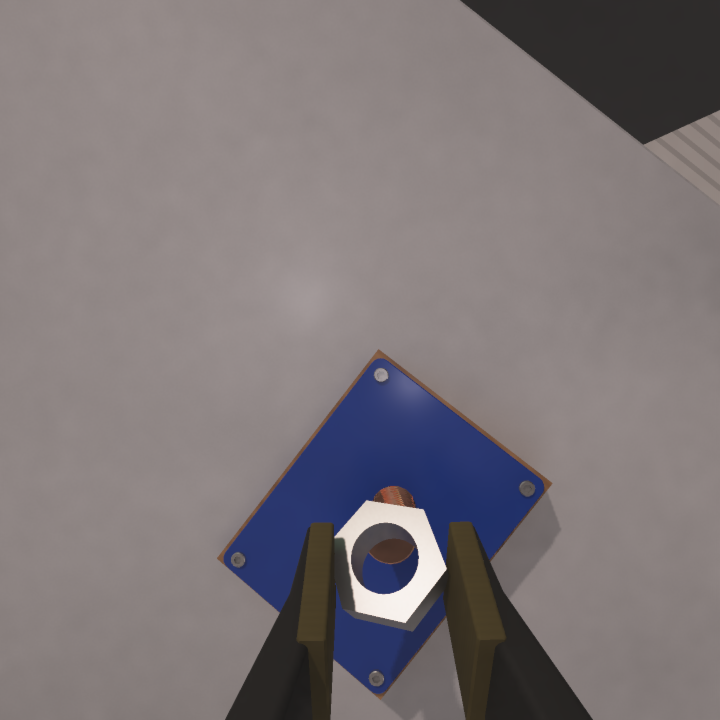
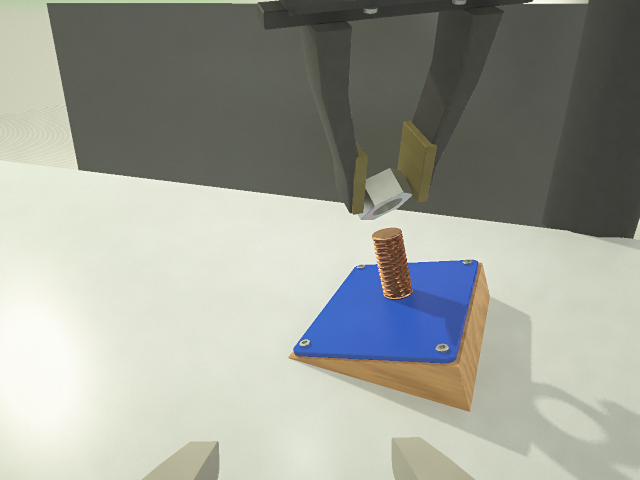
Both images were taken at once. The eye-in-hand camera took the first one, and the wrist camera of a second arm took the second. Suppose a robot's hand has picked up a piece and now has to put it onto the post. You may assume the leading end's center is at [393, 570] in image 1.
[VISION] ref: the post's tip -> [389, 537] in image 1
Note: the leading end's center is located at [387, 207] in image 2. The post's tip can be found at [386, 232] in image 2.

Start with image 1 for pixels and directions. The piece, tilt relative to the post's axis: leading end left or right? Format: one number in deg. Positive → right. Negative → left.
11
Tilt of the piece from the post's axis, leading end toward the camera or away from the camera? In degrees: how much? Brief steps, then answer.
Leading end at [393, 570]
10 mm back along its center line: [386, 560]
If it were straight, that would be at [391, 586]
The difference has a component of 21.8 px toward the camera
At about 4.18 px/mm, that's 21.8 / 4.18 = 5.2 mm
Its tail end leans asin(5.2 / 10) = 31° that way, so its leading end points away from the camera
=> away, 31 degrees
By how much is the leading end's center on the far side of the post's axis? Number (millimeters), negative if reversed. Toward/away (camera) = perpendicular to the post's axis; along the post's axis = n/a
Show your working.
Image 1: leading end at [393, 570], post at [389, 537]
Image 2: leading end at [387, 207], post at [386, 232]
Let g be the gap along the axis, d the offset away from image 1's camera, and s the offset to the right in image 1
s ≈ 2.1 mm
In image 1 it looks 7.9 mm out along the axis: 0.3 g + 0.95 d - 0.02 s = 7.9
In image 2 it looks 12.3 mm out along the axis: 0.95 g - 0.32 d + 0.07 s = 12.3
Solving: g = 14.1 mm, d = 3.9 mm
=> 3.9
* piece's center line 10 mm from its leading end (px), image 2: [378, 189]
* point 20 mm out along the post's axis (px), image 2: [379, 195]
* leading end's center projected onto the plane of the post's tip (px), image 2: [392, 233]
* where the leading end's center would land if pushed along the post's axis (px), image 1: [395, 552]
